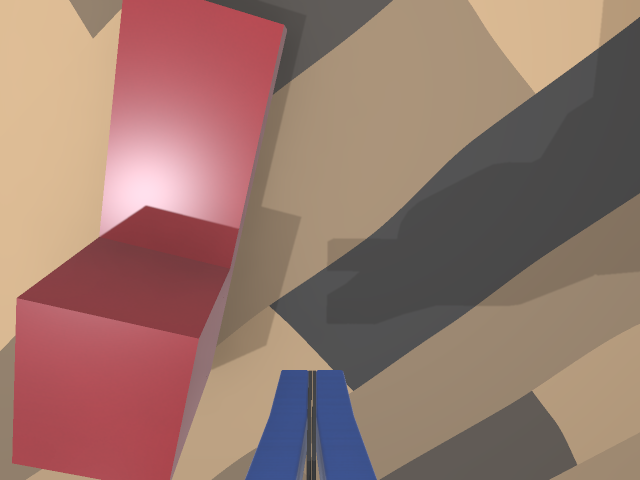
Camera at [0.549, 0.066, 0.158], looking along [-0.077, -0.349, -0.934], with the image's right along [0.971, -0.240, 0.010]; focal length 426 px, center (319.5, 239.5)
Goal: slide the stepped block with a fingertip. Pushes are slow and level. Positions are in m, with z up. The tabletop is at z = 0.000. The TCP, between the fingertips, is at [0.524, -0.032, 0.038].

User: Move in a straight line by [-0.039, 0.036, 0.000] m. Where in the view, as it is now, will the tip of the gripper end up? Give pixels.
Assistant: [168, 324]

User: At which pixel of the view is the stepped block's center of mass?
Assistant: [152, 290]

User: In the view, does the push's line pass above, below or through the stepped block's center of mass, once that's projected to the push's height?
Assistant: Through it

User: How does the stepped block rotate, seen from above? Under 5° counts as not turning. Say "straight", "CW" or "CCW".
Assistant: straight

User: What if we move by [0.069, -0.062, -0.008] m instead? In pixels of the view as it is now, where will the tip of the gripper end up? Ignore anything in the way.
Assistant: [516, 460]

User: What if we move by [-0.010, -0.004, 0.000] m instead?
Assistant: [288, 401]

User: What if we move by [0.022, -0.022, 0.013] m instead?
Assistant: [392, 452]

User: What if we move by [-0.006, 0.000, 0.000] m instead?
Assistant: [294, 390]

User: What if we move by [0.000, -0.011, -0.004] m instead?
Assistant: [319, 402]

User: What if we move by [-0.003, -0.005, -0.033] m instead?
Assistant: [307, 344]

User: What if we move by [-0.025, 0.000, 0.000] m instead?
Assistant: [242, 401]
